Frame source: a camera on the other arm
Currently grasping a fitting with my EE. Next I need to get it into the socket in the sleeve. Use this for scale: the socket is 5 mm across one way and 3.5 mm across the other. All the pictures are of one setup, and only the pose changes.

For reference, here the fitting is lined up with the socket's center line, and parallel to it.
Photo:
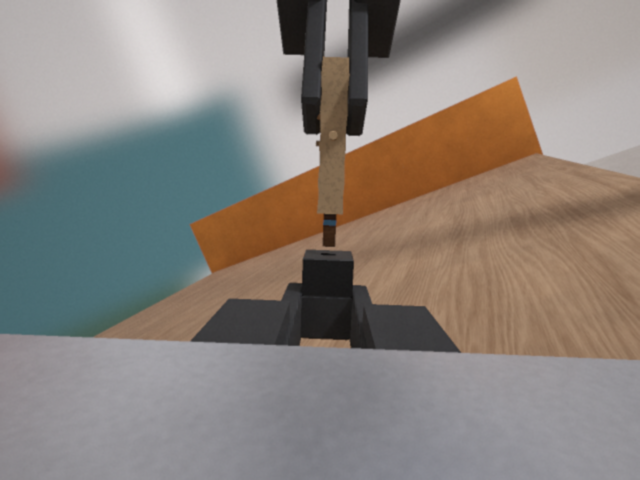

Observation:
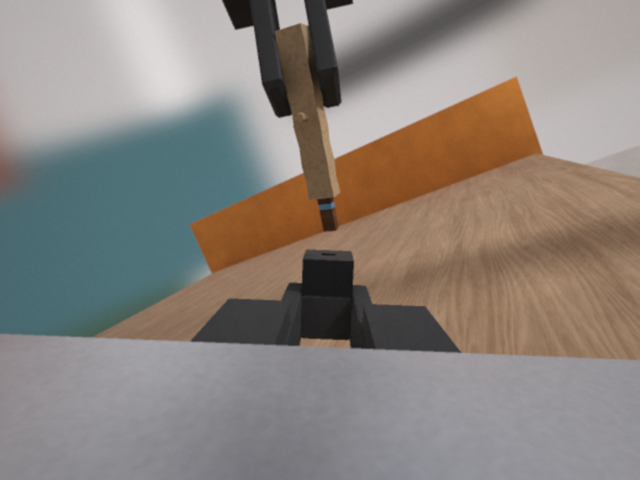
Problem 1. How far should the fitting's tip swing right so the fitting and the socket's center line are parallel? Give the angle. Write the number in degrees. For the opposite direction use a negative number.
-13
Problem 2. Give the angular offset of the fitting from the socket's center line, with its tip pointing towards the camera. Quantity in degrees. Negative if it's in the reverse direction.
-8
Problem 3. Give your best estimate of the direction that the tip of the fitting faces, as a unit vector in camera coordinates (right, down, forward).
[0.19, 0.94, 0.30]

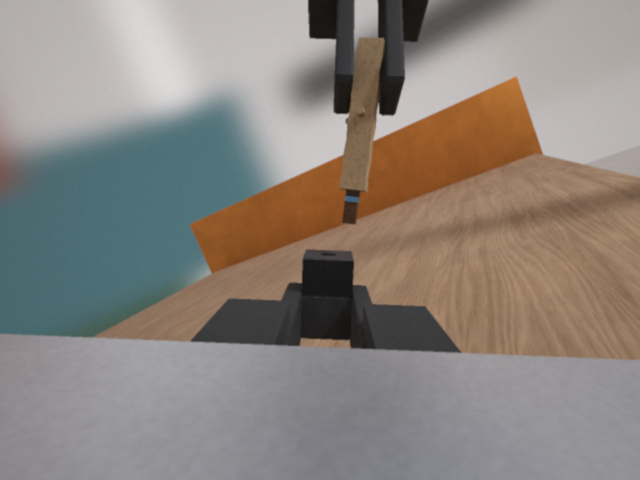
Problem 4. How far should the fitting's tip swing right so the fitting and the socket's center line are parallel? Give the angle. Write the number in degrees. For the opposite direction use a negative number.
5
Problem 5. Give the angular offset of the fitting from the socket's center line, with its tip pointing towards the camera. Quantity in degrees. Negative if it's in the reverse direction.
6
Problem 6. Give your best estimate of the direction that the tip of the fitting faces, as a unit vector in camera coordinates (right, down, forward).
[-0.12, 0.99, 0.08]
